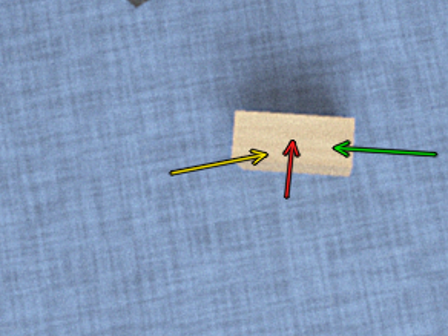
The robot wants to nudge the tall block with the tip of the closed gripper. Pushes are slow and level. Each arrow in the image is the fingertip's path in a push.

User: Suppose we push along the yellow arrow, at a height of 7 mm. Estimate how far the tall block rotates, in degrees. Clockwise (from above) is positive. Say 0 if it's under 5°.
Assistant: 0
